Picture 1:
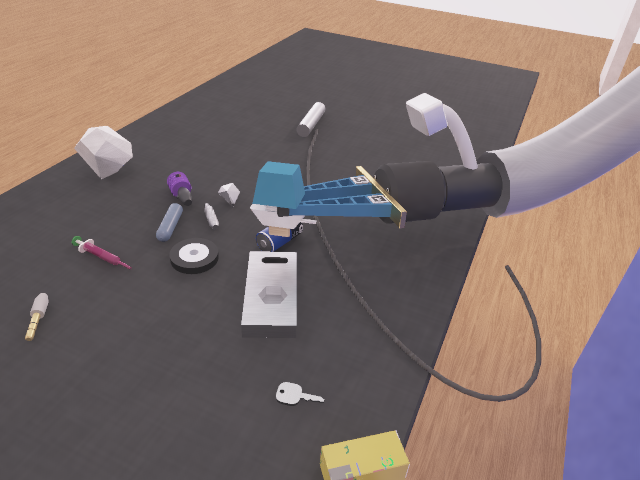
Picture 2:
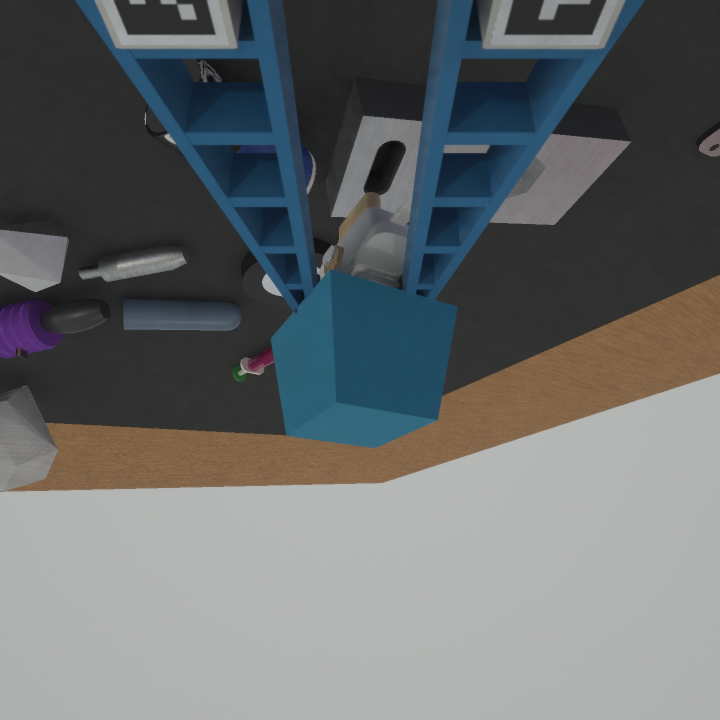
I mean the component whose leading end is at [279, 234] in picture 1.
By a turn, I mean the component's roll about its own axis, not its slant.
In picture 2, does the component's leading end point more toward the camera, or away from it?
Away
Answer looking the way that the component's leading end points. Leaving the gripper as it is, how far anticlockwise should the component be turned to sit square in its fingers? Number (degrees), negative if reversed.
28
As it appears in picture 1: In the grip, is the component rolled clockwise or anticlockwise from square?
Clockwise
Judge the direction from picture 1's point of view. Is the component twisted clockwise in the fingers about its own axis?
Yes
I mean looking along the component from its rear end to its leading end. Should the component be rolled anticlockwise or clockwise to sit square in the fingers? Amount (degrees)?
Anticlockwise, 28°
